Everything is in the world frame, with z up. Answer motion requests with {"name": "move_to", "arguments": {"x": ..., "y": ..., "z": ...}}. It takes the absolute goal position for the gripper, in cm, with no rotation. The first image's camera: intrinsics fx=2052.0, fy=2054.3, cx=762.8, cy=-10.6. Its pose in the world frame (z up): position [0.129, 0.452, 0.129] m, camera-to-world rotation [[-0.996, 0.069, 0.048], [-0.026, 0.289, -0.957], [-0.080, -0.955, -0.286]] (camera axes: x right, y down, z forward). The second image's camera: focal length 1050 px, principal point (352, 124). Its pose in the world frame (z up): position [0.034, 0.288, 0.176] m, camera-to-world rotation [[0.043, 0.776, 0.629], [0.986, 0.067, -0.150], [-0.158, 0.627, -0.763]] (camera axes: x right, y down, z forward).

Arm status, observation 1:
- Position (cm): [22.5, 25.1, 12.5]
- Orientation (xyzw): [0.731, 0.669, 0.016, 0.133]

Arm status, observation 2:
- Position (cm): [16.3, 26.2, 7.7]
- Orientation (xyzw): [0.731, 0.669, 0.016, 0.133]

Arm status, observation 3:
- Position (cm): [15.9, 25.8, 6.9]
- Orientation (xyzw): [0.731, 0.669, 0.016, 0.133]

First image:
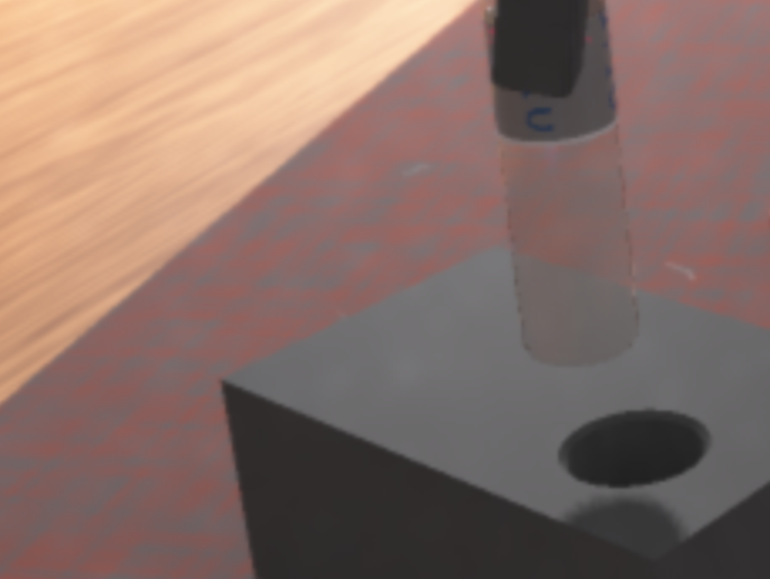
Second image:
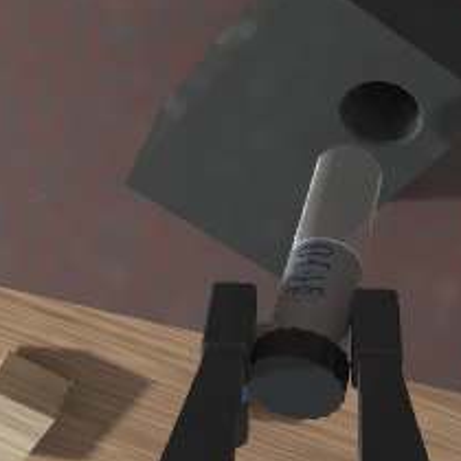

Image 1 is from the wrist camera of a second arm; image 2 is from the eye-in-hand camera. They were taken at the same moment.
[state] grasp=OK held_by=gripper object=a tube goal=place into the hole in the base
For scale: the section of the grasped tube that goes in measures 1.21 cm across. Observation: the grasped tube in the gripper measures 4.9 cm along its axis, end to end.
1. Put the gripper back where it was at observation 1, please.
{"name": "move_to", "arguments": {"x": 22.5, "y": 25.1, "z": 12.5}}

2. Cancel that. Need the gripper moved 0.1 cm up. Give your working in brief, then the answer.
Now at [15.9, 25.8, 6.9]
Move by [0.0, 0.0, 0.1]
x: 15.9 + 0.0 = 15.9
y: 25.8 + 0.0 = 25.8
z: 6.9 + 0.1 = 7.0
Answer: {"name": "move_to", "arguments": {"x": 15.9, "y": 25.8, "z": 7.0}}
